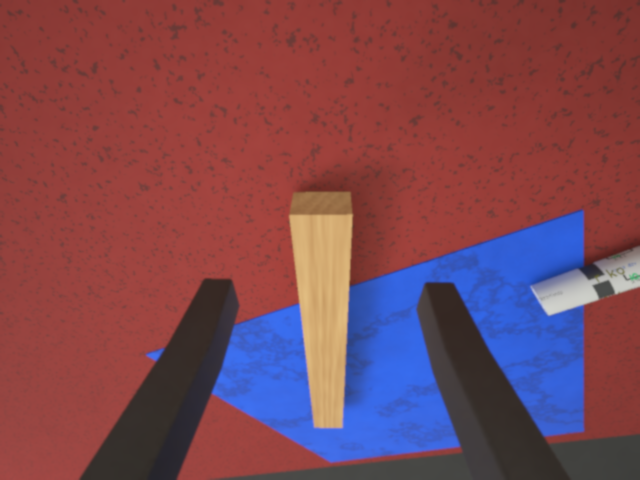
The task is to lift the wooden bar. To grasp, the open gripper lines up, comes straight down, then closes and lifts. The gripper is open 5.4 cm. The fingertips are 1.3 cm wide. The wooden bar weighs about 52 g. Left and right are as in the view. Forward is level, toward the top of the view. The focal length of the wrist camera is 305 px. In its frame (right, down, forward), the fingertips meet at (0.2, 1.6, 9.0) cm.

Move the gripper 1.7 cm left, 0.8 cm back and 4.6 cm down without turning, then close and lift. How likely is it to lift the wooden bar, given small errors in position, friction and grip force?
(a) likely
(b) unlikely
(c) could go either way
c

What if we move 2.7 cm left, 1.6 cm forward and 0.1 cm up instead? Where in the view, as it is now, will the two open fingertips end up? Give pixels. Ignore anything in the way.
(120, 256) and (326, 259)

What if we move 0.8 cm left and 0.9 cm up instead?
(199, 318) and (396, 322)
